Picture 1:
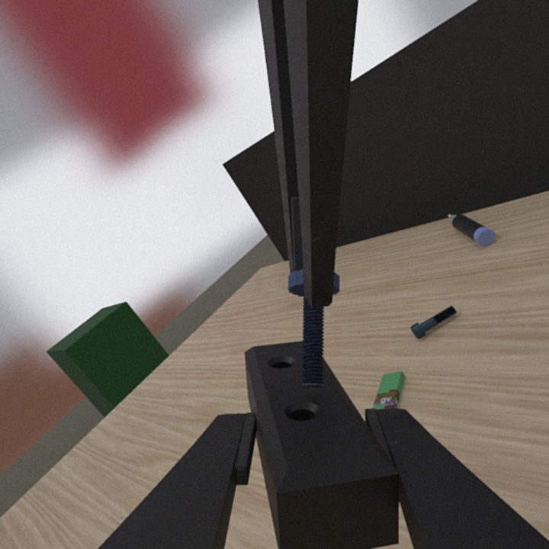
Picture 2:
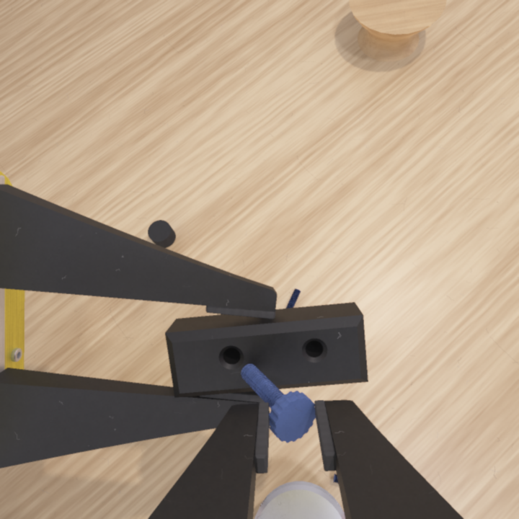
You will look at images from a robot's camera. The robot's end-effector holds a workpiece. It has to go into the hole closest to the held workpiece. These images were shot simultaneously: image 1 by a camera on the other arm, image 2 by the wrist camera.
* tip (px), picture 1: (312, 386)
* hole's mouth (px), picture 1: (302, 411)
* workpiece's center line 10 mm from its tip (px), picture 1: (313, 340)
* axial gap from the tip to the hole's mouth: 2.7 mm
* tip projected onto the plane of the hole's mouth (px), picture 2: (248, 367)
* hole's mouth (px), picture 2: (231, 357)
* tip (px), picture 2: (248, 371)
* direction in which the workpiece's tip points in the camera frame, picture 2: [-0.49, -0.25, 0.84]
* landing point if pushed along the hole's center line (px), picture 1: (313, 397)
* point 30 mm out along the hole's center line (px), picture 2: (216, 410)
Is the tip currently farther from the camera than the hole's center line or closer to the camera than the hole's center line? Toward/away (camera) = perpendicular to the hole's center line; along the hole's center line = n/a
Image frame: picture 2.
farther
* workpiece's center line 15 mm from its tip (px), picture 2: (274, 398)
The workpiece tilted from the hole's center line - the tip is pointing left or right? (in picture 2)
left
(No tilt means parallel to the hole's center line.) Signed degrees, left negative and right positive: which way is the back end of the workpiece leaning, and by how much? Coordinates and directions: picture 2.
+32°
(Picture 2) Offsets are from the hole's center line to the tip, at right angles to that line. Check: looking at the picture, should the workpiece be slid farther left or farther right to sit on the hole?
Farther left
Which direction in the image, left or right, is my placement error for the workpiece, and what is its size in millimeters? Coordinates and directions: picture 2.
Right, 5.7 mm
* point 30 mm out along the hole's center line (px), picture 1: (295, 269)
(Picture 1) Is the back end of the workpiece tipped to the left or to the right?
right
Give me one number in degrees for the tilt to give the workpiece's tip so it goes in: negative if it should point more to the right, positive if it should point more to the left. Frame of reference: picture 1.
-4°
